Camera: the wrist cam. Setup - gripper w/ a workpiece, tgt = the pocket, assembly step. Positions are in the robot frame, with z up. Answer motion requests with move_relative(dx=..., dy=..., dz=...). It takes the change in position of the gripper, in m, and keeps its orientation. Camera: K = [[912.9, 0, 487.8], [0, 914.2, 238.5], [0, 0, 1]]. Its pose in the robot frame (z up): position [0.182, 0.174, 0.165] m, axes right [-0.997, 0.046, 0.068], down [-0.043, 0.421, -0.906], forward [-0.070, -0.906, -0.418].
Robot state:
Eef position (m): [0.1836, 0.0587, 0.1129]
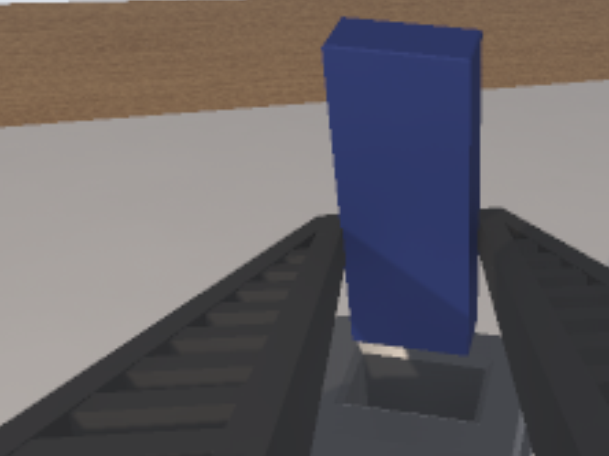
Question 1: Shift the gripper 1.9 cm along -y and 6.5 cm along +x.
move_relative(dx=0.0650, dy=-0.0190, dz=0.0000)

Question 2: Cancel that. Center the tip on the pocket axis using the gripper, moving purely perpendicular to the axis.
move_relative(dx=0.0003, dy=0.0001, dz=0.0000)
